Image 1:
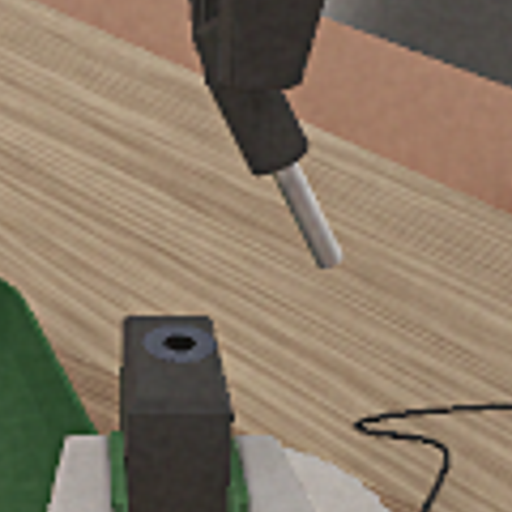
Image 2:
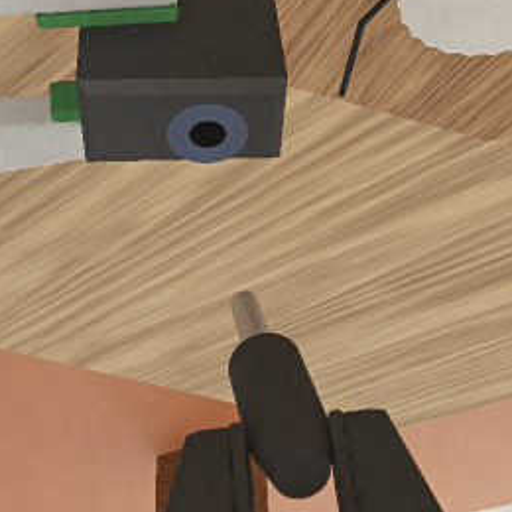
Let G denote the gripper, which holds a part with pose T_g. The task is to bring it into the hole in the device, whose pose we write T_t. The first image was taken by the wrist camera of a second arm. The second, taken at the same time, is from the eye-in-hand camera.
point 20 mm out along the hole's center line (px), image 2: (216, 255)
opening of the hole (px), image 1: (179, 343)
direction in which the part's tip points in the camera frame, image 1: [0.47, 0.83, 0.29]

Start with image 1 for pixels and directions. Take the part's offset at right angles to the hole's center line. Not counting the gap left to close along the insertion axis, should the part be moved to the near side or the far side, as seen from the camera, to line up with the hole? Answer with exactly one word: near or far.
near

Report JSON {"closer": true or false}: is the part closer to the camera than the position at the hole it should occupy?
{"closer": false}
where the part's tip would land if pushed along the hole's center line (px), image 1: (324, 327)
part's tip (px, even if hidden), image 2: (243, 302)
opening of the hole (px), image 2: (207, 134)

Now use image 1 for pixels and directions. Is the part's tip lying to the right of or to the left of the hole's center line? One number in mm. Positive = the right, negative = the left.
20.9

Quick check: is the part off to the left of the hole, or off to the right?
It's off to the right.
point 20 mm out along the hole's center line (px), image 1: (184, 216)
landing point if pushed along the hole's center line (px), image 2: (238, 243)

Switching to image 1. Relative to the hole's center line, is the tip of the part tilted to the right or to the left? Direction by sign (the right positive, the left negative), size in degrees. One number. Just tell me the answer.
28
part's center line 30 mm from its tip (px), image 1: (243, 84)
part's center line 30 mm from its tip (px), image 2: (283, 420)
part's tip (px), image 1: (331, 264)

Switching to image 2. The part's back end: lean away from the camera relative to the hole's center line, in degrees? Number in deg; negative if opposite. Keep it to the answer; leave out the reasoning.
-28

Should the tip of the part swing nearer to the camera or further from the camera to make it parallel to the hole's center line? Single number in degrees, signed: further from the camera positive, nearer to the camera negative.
-28
